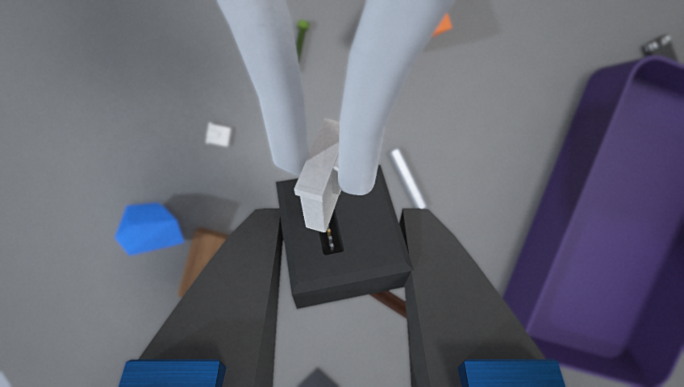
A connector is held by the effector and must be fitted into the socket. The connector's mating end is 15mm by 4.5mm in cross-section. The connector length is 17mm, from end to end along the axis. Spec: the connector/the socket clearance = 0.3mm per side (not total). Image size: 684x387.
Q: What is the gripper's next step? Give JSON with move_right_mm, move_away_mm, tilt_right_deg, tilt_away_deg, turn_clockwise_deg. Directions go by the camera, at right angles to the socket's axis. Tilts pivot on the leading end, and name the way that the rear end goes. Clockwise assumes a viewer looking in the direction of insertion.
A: {"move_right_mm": 0.2, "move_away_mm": -0.1, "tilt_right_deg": 1, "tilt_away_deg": 0, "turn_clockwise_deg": -29}
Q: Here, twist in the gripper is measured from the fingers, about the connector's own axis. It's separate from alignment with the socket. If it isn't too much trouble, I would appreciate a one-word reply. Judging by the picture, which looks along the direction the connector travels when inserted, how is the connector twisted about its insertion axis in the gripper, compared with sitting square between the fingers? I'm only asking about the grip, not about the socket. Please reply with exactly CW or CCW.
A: CCW
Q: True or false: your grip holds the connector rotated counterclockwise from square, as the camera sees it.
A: True
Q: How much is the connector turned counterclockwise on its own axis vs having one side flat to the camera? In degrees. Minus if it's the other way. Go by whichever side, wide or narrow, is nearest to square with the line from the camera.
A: -22
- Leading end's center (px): (326, 200)
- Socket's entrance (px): (327, 224)
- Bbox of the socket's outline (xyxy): [312, 195, 344, 255]
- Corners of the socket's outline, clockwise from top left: (312, 198), (332, 195), (344, 251), (323, 255)
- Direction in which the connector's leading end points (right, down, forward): [0.00, 0.50, 0.87]
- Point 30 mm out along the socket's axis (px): (325, 151)
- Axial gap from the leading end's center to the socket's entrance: 1.2 cm
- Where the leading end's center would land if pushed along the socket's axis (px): (327, 223)
